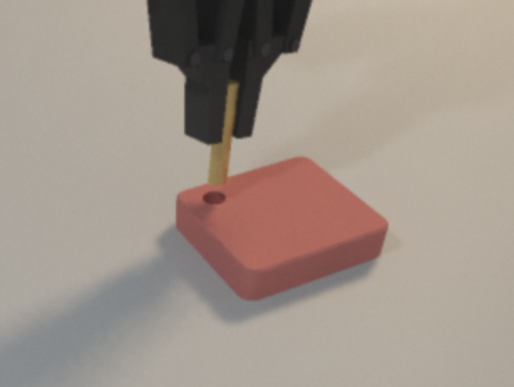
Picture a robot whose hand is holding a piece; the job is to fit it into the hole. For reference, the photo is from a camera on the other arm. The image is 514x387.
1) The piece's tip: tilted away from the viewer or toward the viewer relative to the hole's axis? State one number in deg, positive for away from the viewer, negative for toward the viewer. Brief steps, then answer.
If it were straight, the piece would be seen about 58° from end-on
It's seen about 70° from end-on
Its top leans 70 - 58 = 12° away from the viewer, so its tip points toward the viewer
Answer: -12
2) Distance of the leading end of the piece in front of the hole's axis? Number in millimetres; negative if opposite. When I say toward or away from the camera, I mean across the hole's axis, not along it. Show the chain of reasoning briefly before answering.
Tip at (217, 182), hole at (214, 197)
Gap along the axis ≈ 7.9 mm
Pushed straight in, it lands at (215, 199)
Its miss has a component of 1.2 px toward the viewer
Scale that way ≈ 1.35 px/mm
Offset = 1.2 / 1.35 = 0.9 mm
Answer: +0.9
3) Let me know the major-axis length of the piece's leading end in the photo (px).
19
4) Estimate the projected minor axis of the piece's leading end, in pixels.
7
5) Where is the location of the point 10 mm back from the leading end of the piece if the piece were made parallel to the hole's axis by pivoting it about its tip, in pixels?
(218, 160)
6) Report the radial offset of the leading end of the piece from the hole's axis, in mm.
1.2
